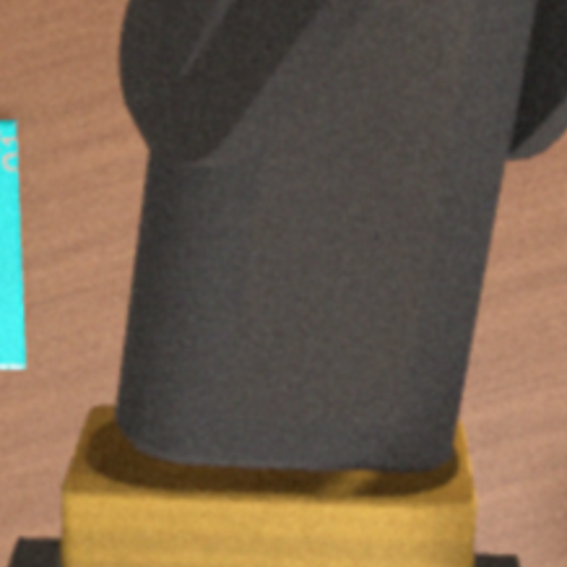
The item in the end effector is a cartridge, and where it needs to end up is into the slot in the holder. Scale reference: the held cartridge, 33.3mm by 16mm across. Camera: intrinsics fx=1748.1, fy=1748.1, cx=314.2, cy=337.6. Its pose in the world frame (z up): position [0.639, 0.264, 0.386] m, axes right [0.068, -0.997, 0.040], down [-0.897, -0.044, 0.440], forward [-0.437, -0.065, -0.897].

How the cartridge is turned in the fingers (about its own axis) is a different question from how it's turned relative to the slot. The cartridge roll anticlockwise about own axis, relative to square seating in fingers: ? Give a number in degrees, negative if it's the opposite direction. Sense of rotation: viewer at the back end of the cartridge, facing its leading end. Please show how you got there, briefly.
Across its leading end, its midline runs from [127, 435] to [431, 449]
Square in the fingers, that would run from [155, 460] to [397, 427]
So it's rolled about 24° clockwise
So: -24

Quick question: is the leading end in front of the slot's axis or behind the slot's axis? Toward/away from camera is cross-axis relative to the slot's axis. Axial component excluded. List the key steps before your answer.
Leading end at [283, 442], slot at [272, 451]
Gap along the axis ≈ 2.3 mm
Pushed straight in, it lands at [283, 464]
Its miss has a component of 12.6 px toward the viewer
Scale that way ≈ 4.07 px/mm
Offset = 12.6 / 4.07 = 3.1 mm
So: in front

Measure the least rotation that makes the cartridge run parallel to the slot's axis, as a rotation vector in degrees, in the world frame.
[1, -4, 7]

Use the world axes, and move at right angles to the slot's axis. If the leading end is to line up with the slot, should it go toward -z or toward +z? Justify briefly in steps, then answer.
Move to the right ≈ -1.1 mm, along [0.03, -1.00, 0.03]
Move away from the viewer ≈ 3.1 mm, along [-0.11, -0.04, -0.99]
z: -1.1 × 0.03 + 3.1 × -0.99 = -3.1 mm
So: -z

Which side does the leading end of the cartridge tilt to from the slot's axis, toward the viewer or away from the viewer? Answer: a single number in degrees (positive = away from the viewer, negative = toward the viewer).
-4

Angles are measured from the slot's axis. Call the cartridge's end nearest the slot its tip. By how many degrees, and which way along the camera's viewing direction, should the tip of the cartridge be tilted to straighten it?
4° away from the camera

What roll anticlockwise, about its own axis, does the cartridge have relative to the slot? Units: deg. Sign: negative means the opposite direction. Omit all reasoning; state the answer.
17

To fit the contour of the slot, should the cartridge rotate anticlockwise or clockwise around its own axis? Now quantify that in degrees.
clockwise, 17 degrees

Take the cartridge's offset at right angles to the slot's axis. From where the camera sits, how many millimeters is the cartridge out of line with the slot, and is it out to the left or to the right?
1.1 mm, to the right

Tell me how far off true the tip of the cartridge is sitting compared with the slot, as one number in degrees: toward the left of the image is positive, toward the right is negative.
7°

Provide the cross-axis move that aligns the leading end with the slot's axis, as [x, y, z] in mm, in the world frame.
[-0.4, 0.9, -3.1]
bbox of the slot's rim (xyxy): [84, 410, 459, 496]
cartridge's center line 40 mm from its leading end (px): [347, 34]
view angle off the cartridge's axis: 71 degrees
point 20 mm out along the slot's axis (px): [277, 260]
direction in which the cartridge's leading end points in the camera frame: [-0.15, 0.95, 0.26]
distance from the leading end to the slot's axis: 3.3 mm
